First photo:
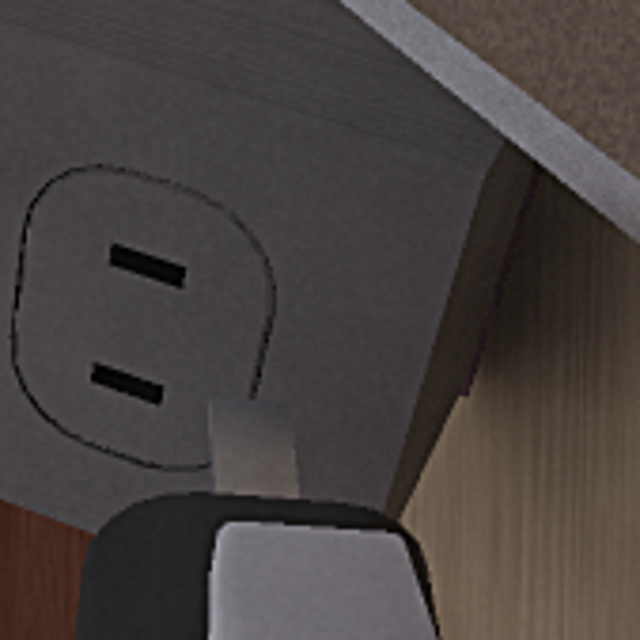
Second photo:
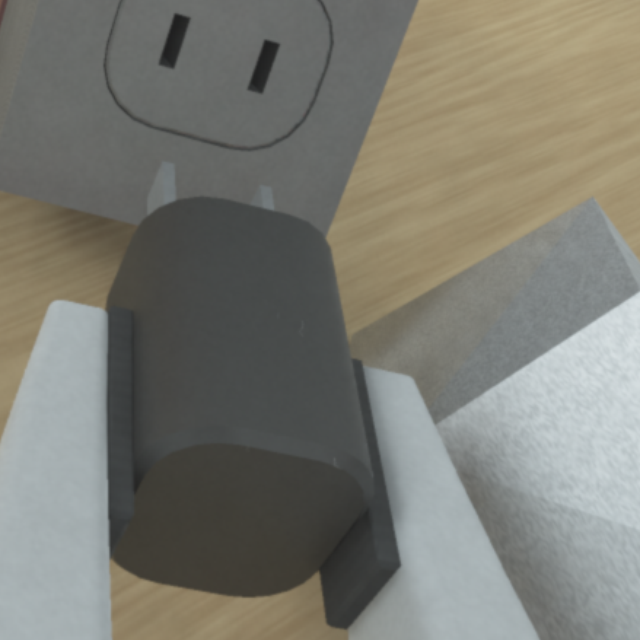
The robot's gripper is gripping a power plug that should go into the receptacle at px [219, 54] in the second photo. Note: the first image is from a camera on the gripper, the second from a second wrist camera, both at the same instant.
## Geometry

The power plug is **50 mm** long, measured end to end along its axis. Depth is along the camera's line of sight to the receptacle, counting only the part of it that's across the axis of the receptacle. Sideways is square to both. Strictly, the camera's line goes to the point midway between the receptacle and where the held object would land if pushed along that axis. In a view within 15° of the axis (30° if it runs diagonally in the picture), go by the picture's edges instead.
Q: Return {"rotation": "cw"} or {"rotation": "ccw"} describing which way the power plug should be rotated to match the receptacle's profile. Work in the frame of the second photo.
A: {"rotation": "cw"}
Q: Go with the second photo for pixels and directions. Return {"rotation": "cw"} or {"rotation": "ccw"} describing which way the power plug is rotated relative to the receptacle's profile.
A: {"rotation": "ccw"}
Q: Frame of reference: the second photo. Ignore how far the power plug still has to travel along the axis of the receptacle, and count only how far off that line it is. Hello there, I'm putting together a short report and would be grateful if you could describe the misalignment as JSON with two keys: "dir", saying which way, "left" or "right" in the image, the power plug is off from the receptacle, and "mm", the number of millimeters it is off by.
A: {"dir": "left", "mm": 3.8}
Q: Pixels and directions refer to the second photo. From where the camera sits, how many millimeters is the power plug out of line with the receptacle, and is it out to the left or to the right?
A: 3.8 mm, to the left
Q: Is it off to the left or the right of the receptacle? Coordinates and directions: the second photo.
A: left
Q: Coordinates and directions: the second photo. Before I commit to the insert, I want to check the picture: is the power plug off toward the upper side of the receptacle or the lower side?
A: It's off toward the lower side in the picture.
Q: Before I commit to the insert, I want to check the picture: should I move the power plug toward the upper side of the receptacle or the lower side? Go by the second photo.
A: Move it toward the upper side in the picture.
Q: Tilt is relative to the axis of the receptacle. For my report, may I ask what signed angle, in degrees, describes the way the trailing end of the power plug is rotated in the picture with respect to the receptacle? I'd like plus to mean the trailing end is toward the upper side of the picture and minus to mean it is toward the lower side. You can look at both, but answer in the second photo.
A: -21°
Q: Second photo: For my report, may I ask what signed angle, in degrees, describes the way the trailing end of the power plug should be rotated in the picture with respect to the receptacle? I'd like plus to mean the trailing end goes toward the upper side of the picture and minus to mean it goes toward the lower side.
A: +21°
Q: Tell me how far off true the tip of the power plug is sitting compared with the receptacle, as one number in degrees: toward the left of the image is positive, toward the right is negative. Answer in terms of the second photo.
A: -7°
